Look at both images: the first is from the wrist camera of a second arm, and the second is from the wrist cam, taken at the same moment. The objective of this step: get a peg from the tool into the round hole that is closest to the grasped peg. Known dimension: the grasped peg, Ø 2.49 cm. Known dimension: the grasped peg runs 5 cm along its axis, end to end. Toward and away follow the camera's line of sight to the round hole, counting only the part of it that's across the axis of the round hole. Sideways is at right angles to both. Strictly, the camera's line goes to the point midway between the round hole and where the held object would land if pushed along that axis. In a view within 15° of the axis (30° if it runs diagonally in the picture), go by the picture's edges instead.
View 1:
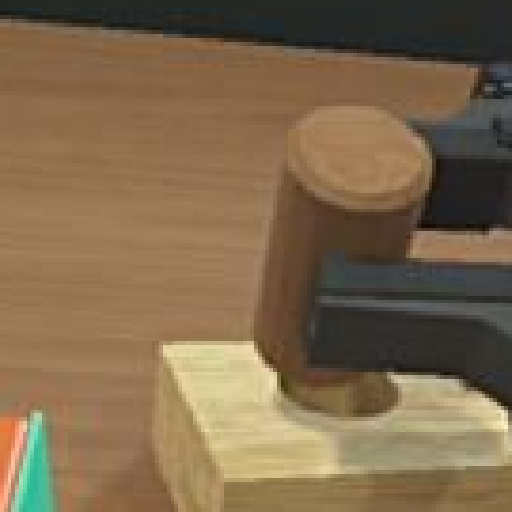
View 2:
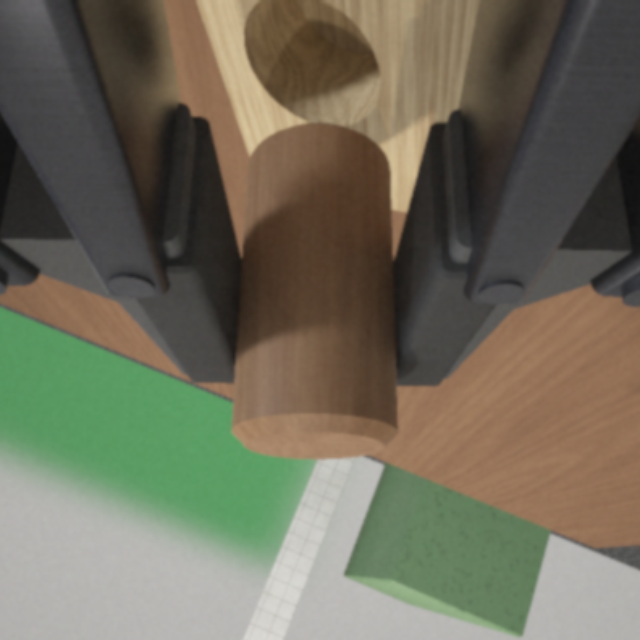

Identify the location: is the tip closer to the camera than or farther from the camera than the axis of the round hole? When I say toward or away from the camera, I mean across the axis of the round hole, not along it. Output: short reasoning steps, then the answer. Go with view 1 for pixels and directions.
View 1: tip at (314, 344), round hole at (338, 386)
View 2: tip at (319, 166), round hole at (311, 66)
Let g be the gap along the axis, d the offset away from view 1's camera, and s the offset to the right in view 1
s ≈ -5.9 mm
In view 1 it looks 7.2 mm out along the axis: 0.88 g + 0.48 d + 0.01 s = 7.2
In view 2 it looks 9.2 mm across the axis (right is positive): -0.98 d - 0.18 s = 9.2
Solving: g = 12.8 mm, d = -8.3 mm
Answer: Closer
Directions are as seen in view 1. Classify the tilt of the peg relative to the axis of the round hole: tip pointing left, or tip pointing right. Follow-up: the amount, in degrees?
Left, 3°
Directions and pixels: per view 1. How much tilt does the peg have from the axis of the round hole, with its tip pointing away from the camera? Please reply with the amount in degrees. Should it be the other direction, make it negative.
21
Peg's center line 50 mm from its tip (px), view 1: (361, 149)
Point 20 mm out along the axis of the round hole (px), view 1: (353, 296)
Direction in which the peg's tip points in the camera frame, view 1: [-0.14, 0.57, 0.81]
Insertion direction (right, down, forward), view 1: [-0.13, 0.83, 0.54]
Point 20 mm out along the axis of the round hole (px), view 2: (263, 154)
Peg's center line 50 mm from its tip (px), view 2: (314, 446)
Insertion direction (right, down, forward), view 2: [0.38, -0.88, 0.30]
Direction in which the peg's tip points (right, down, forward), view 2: [0.01, -0.96, 0.29]
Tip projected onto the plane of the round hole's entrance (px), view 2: (345, 113)
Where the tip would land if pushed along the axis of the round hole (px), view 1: (305, 401)
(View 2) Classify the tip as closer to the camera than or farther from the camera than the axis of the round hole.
Farther
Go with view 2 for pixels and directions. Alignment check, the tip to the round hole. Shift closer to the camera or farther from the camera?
Closer
